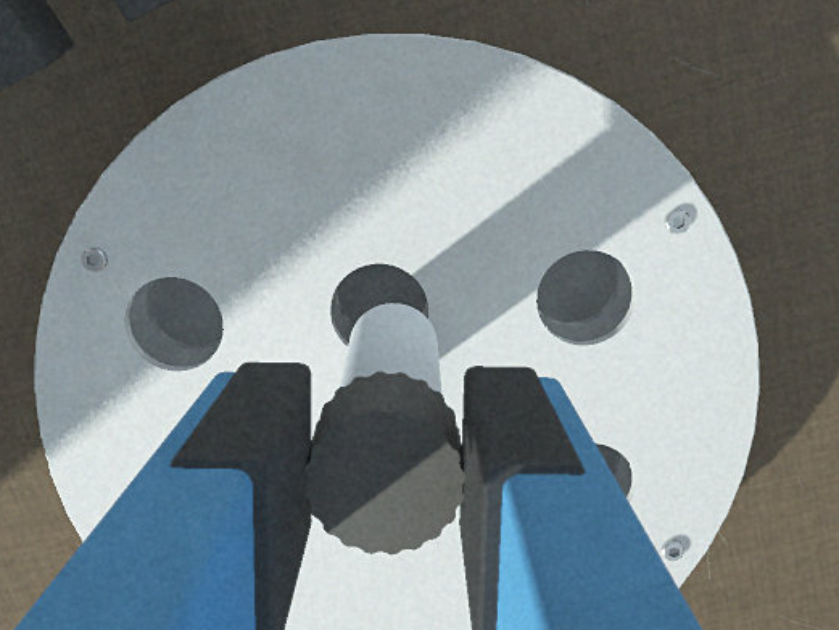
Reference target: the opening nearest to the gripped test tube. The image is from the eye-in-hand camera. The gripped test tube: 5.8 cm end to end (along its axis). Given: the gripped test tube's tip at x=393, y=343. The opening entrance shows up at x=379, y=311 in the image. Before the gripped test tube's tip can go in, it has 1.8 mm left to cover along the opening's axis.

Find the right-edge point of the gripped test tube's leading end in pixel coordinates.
x=432, y=347
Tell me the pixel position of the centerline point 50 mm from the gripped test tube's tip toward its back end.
x=386, y=456
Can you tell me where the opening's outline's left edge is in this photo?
x=330, y=306
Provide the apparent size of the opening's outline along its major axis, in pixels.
99 px
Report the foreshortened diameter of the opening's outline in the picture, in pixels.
94 px
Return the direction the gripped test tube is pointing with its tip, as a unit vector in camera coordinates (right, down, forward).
[-0.01, -0.27, 0.96]
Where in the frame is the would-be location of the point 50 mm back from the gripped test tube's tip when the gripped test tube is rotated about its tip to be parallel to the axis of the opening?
x=386, y=449
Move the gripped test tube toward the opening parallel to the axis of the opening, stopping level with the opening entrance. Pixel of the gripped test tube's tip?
x=393, y=340
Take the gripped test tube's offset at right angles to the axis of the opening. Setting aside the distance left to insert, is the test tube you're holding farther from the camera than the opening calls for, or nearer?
Farther
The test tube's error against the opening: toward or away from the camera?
Away
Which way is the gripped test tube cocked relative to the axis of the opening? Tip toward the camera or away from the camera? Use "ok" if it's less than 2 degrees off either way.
ok
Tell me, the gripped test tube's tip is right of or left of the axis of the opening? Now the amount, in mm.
right, 3.7 mm
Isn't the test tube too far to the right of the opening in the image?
Yes
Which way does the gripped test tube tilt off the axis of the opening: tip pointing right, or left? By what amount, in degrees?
0 degrees
